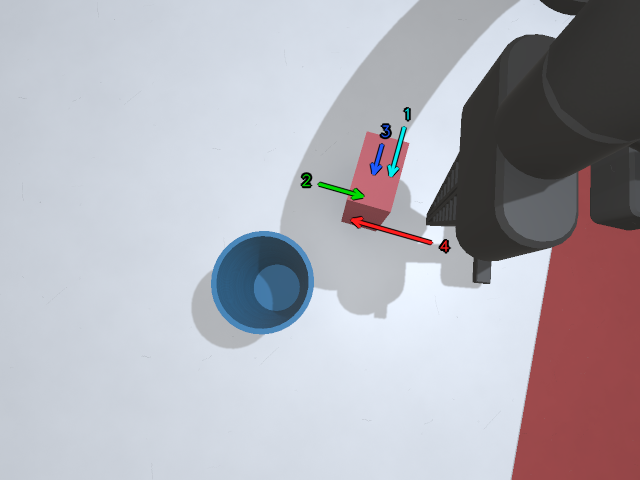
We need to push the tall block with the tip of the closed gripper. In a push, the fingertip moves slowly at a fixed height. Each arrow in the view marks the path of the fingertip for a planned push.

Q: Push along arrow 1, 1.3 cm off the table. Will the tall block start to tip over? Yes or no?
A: No

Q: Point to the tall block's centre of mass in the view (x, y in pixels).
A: [371, 186]
